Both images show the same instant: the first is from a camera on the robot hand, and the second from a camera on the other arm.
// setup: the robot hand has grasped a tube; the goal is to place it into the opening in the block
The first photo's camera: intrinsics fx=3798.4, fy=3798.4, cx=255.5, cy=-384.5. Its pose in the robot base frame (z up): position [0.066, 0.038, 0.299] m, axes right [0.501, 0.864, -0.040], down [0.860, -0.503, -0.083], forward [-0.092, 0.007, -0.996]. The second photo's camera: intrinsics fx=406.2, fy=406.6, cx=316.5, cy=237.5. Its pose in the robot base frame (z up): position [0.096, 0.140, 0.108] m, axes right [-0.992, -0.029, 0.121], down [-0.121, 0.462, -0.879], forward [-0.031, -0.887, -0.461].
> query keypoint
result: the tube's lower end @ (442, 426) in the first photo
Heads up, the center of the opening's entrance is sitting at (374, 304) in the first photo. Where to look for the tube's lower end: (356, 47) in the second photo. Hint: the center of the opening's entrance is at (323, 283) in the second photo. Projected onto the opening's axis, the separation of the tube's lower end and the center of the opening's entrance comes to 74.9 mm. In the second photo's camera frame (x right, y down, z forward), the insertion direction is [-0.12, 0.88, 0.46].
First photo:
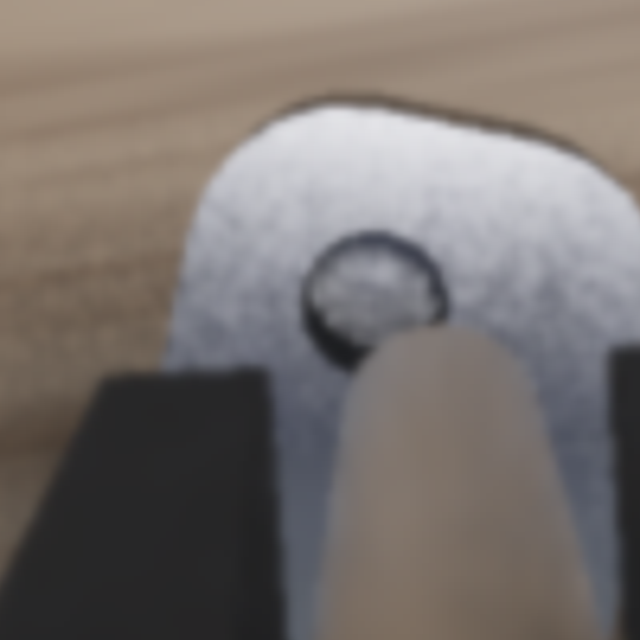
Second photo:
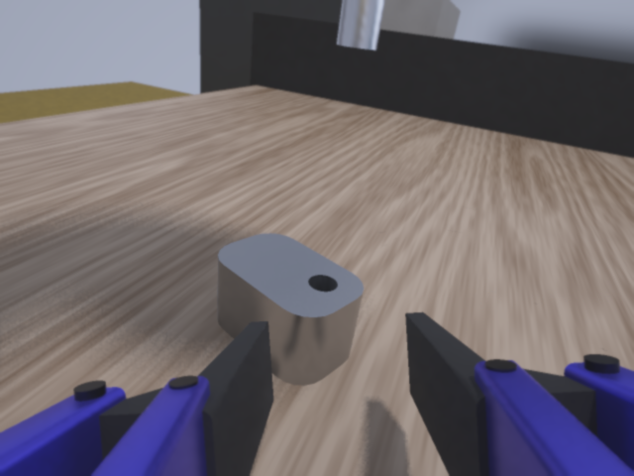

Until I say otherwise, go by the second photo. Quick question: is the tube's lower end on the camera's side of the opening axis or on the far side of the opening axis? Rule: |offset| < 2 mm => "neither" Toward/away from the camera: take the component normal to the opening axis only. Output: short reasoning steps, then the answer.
Tip at (356, 47), opening at (323, 283)
Gap along the axis ≈ 74.9 mm
Pushed straight in, it lands at (319, 289)
Its miss has a component of 7.0 px towards the camera
Scale that way ≈ 1.65 px/mm
Offset = 7.0 / 1.65 = 4.2 mm
Answer: camera's side
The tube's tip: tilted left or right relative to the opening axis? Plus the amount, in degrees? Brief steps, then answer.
Tip at (356, 47)
10 mm back along its center line: (363, 1)
If it were straight, that would be at (363, 1)
The difference has a component of 0.0 px left
At about 4.13 px/mm, that's 0.0 / 4.13 = 0.0 mm
Its rear end leans asin(0.0 / 10) = 0° that way
Answer: 0 degrees
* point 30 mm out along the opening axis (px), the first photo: (369, 351)
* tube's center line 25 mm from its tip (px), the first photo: (446, 499)
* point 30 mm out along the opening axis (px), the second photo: (335, 203)
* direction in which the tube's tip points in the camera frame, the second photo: [-0.12, 0.88, 0.46]
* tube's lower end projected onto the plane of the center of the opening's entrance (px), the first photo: (433, 287)
